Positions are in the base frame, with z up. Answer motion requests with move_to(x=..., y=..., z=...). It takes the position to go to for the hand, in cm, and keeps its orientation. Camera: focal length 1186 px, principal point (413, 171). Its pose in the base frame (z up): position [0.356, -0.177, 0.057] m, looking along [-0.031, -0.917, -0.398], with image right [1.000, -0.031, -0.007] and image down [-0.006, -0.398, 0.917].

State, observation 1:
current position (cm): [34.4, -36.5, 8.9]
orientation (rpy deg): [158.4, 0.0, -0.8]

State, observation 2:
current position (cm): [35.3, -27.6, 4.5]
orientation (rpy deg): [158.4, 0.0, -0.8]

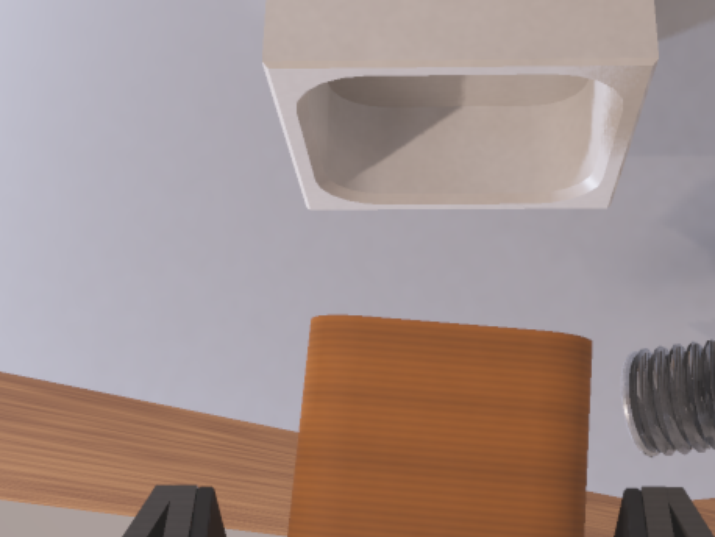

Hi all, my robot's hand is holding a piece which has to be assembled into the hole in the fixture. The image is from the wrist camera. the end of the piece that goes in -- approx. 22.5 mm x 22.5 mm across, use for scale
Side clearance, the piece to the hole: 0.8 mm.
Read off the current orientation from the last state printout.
[158.4, 0.0, -0.8]

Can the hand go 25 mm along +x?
move_to(x=37.8, y=-27.6, z=4.5)

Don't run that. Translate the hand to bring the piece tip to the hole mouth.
move_to(x=35.4, y=-26.8, z=3.0)
